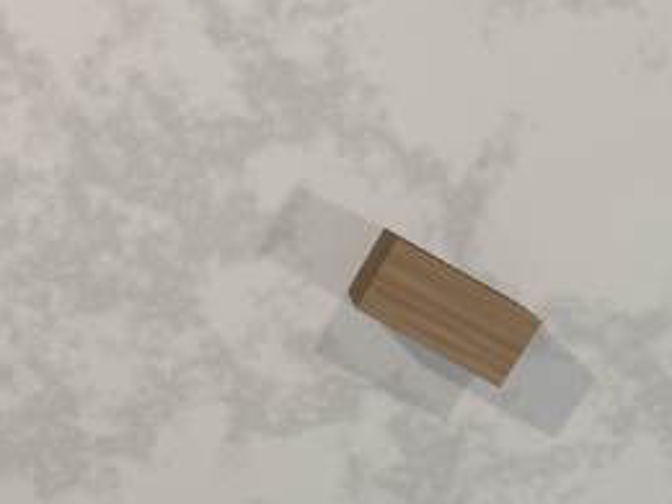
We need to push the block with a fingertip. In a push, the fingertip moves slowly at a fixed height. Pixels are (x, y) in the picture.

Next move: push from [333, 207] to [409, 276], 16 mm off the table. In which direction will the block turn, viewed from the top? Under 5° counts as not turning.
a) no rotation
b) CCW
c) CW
a
